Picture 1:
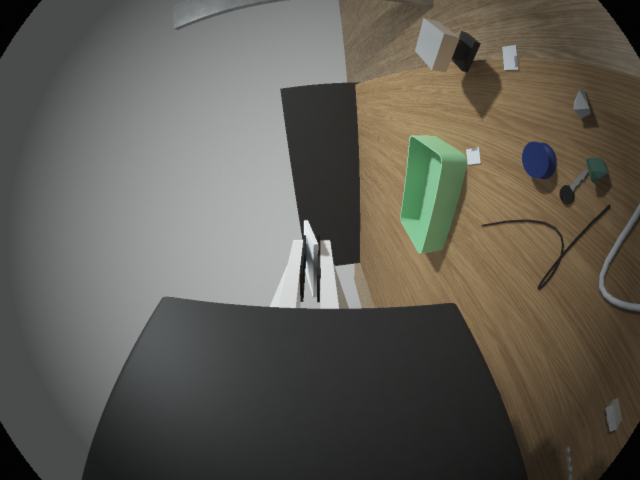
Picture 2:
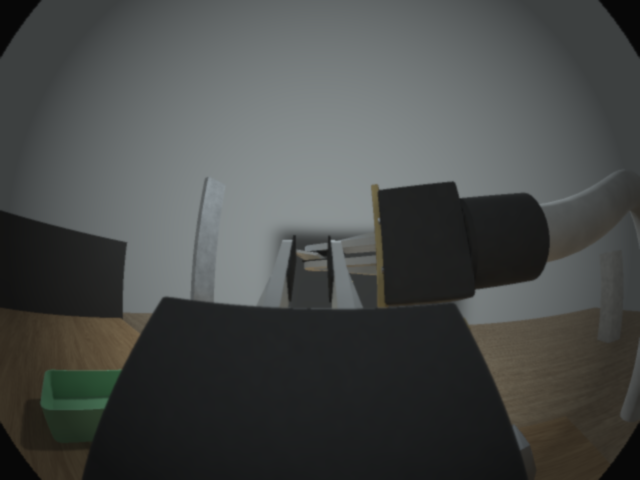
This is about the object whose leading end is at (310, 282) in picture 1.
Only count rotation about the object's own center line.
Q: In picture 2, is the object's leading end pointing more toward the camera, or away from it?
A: toward
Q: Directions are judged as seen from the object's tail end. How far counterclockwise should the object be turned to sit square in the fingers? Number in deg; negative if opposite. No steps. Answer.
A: -12.9
